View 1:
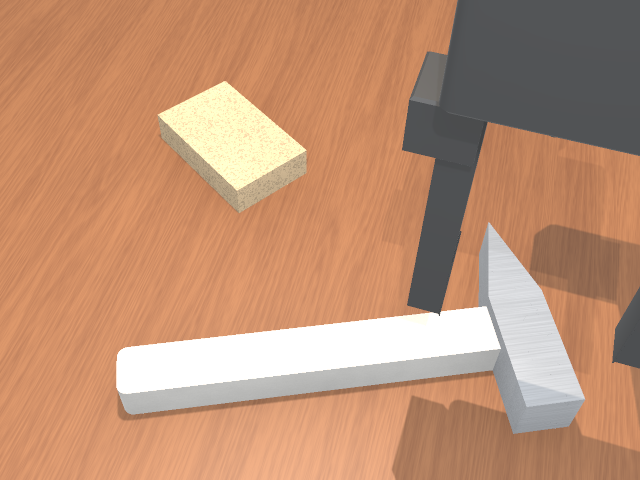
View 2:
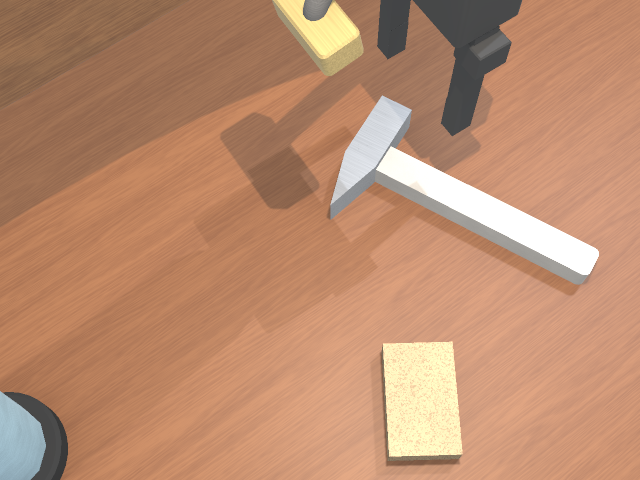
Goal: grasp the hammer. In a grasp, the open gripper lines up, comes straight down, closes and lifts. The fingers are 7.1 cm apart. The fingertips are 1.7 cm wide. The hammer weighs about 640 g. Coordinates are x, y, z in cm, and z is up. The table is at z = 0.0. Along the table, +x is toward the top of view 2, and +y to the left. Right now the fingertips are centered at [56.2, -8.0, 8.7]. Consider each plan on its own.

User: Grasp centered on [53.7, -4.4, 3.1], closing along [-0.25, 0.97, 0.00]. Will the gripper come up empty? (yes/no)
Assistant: yes

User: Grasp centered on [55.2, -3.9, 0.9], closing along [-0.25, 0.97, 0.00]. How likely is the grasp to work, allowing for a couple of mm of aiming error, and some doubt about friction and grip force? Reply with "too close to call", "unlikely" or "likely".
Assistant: too close to call

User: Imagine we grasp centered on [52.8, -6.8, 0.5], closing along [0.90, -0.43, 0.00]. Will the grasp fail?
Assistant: No

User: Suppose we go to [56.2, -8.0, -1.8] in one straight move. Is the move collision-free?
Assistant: No.
